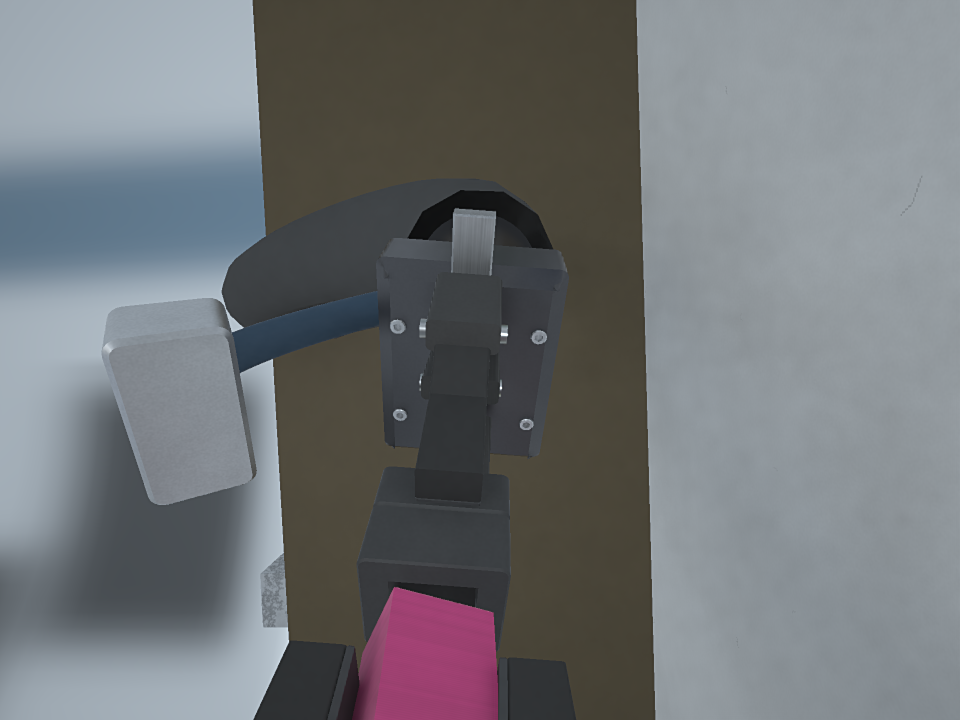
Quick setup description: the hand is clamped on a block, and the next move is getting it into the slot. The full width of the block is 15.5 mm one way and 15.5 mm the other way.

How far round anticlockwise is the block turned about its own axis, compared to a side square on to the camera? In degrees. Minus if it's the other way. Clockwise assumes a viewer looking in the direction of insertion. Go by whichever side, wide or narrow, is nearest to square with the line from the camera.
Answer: -17

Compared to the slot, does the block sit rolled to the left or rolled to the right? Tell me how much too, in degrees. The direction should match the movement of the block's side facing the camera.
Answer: 19° right

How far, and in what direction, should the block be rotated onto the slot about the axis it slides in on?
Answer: 19 degrees counterclockwise

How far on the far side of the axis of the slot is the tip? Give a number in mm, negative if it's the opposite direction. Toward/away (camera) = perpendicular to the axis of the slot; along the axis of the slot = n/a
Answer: -13.7

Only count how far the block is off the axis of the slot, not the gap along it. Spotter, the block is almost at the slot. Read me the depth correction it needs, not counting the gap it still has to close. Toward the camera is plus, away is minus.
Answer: -13.7 mm

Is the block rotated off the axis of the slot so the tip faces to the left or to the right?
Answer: Left

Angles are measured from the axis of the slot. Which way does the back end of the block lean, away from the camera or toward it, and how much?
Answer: Toward the camera, 6 degrees.

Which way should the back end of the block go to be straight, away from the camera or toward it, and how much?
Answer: Away from the camera, 6 degrees.

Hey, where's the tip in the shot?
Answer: (426, 629)

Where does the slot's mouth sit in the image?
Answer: (432, 611)

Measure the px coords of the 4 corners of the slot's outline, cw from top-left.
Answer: (387, 581), (478, 588), (473, 638), (390, 632)

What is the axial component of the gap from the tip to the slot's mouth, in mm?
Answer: 11.3

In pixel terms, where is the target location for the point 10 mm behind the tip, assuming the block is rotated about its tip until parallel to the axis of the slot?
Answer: (417, 702)

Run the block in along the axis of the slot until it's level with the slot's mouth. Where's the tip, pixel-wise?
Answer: (435, 565)

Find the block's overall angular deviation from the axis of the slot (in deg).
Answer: 7
